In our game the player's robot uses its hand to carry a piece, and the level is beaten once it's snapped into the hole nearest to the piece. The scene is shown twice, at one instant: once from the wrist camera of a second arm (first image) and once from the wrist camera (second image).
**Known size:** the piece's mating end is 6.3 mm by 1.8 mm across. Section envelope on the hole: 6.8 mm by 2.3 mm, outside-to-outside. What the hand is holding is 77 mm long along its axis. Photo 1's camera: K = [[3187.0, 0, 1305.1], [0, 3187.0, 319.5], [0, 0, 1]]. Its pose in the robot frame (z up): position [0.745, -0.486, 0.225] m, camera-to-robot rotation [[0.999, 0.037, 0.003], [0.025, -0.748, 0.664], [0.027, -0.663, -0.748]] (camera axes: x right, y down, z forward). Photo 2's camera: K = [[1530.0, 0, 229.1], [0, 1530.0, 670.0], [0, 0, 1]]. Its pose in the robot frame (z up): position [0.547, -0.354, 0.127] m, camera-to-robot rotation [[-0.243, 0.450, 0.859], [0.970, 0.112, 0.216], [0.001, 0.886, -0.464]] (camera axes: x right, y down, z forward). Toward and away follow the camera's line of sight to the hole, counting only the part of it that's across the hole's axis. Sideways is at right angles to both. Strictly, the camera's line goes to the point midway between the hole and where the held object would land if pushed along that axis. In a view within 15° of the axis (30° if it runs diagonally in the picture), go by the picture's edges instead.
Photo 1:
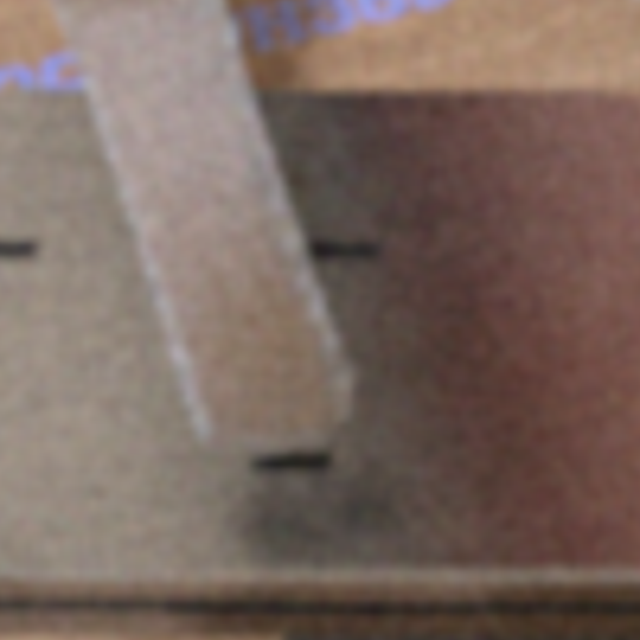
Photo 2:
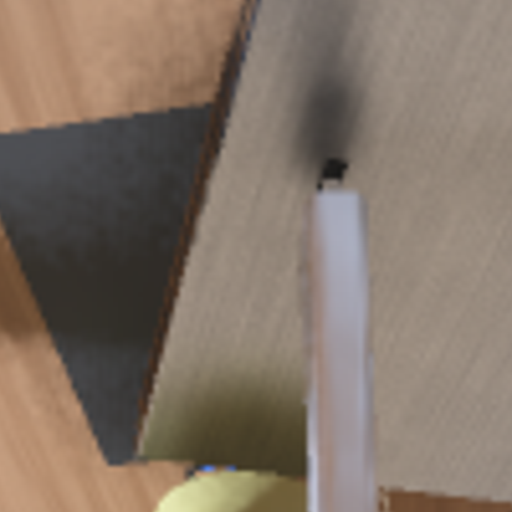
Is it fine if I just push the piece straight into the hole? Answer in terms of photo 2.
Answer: Not yet. Twist the piece 11° clockwise, as seen from its back end. Then push it straight in.
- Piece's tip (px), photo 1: (287, 444)
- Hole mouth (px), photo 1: (291, 460)
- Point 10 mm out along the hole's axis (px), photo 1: (266, 385)
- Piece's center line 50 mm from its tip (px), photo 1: (144, 16)
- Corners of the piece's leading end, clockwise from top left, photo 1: (250, 442), (325, 432), (325, 447), (250, 457)
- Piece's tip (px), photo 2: (330, 200)
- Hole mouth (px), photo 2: (330, 184)
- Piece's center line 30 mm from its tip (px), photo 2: (341, 437)
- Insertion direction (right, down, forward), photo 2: [0.00, -0.89, 0.46]
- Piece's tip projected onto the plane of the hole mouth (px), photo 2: (329, 185)
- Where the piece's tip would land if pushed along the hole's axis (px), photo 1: (292, 460)
